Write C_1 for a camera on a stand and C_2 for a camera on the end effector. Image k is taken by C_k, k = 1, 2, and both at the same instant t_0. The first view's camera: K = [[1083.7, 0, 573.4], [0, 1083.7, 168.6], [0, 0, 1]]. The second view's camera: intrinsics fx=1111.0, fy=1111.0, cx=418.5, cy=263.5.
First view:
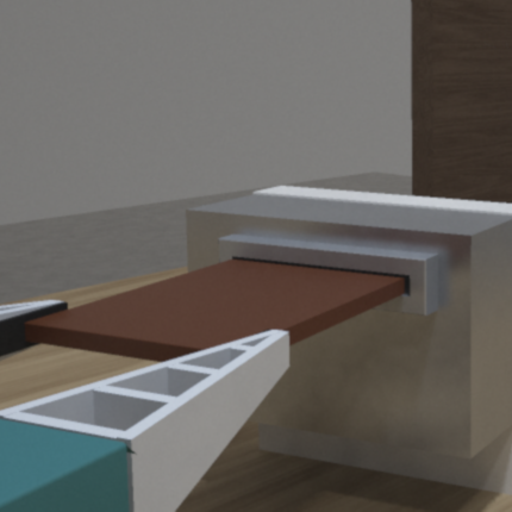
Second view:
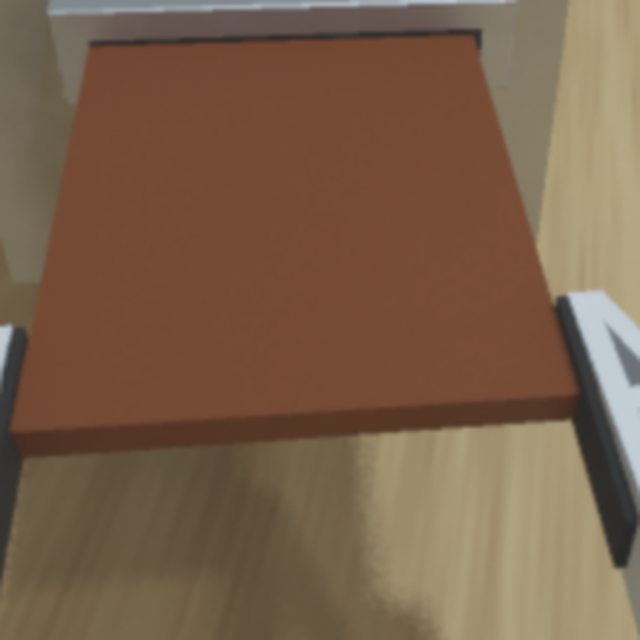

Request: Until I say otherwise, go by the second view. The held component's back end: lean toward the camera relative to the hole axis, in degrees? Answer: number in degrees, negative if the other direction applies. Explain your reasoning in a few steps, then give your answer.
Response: If it were straight, the held component would be seen about 30° from end-on
It's seen about 31° from end-on
Its back end leans 31 - 30 = 1° away from the camera, so its leading end points toward the camera
Answer: -1
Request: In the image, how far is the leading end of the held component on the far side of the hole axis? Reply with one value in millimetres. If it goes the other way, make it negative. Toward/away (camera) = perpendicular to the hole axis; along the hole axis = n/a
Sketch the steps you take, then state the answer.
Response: The second view: leading end at (285, 53), hole at (289, 52)
The first view: leading end at (315, 275), hole at (318, 275)
Let g be the gap along the axis, d the offset away from the second view's camera, and s the offset to the right in the second view
s ≈ -0.9 mm
In the second view it looks 0.2 mm out along the axis: 0.51 g + 0.86 d = 0.2
In the first view it looks -0.3 mm across the axis (down is positive): 0.93 d + 0.38 s = -0.3
Solving: g = 0.3 mm, d = 0.0 mm
Answer: 0.0
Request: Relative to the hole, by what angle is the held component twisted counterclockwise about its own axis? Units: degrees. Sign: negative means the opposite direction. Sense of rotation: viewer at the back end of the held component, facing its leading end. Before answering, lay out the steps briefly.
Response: Across its leading end, its midline runs from (91, 59) to (472, 47)
Matched to the hole, that would run from (91, 59) to (472, 47)
So it's rolled about 0°
Answer: 0
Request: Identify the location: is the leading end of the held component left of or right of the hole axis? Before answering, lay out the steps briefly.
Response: Leading end at (285, 53), hole at (289, 52)
Gap along the axis ≈ 0.3 mm
Pushed straight in, it lands at (285, 52)
Its miss has a component of 4.9 px left
Scale that way ≈ 5.5 px/mm
Offset = 4.9 / 5.5 = 0.9 mm
Answer: Left
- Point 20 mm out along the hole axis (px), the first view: (282, 288)
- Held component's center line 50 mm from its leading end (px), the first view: (218, 311)
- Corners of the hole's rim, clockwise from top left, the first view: (232, 256), (409, 275), (409, 296), (232, 276)
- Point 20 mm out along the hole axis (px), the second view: (293, 112)
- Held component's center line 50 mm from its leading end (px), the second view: (293, 227)
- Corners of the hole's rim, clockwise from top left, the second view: (87, 40), (483, 28), (480, 62), (93, 76)
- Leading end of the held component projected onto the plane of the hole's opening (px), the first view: (315, 275)
